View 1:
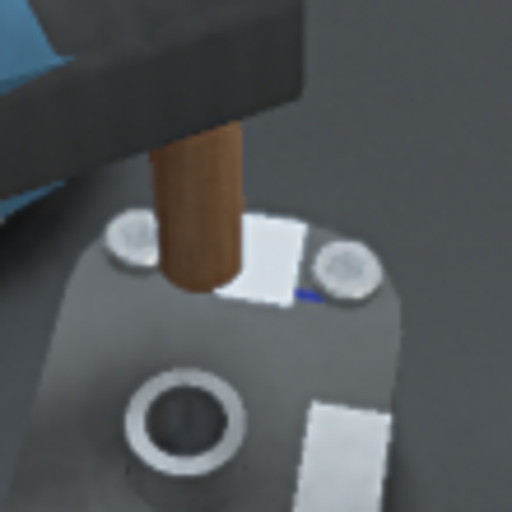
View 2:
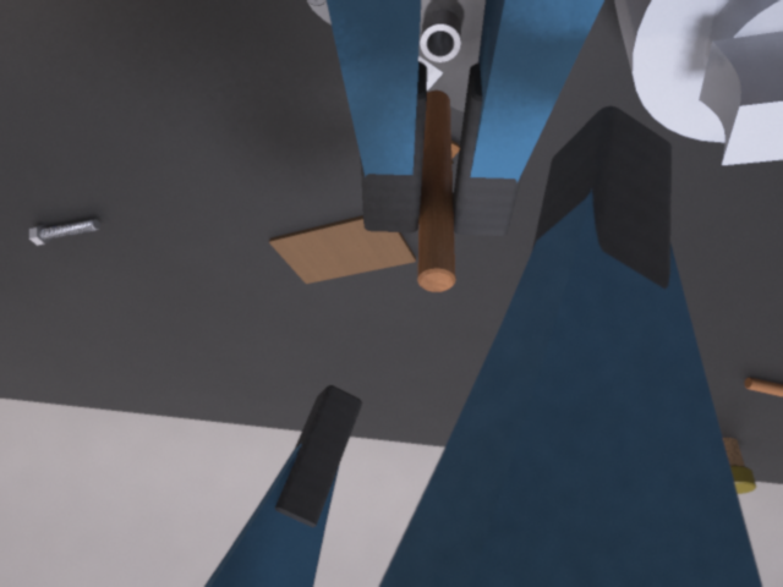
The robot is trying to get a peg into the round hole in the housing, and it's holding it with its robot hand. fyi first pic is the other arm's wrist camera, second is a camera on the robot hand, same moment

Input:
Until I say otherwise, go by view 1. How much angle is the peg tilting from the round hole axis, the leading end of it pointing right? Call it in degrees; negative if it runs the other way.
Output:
1

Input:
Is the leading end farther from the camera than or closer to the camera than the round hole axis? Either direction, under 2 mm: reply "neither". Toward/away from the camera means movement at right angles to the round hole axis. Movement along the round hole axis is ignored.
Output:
neither

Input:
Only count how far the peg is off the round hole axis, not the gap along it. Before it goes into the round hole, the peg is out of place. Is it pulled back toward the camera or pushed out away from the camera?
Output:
Pushed out

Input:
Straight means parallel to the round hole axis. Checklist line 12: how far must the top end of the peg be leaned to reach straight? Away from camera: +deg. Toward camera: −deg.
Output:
-3°

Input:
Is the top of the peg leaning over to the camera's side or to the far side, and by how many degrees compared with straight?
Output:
To the far side, 3 degrees.
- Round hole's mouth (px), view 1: (185, 421)
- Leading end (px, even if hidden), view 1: (201, 262)
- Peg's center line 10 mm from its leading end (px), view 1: (196, 171)
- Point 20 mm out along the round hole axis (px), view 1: (180, 270)
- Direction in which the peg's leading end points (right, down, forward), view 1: [0.06, 0.77, 0.64]
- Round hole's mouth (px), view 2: (440, 43)
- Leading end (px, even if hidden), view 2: (435, 101)
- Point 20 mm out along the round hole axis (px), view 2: (436, 94)
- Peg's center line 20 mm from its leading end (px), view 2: (436, 162)
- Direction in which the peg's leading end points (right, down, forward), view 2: [0.04, -0.81, 0.58]
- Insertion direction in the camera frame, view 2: [0.10, -0.81, 0.58]
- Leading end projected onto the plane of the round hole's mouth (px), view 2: (440, 50)
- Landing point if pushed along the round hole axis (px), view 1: (204, 413)
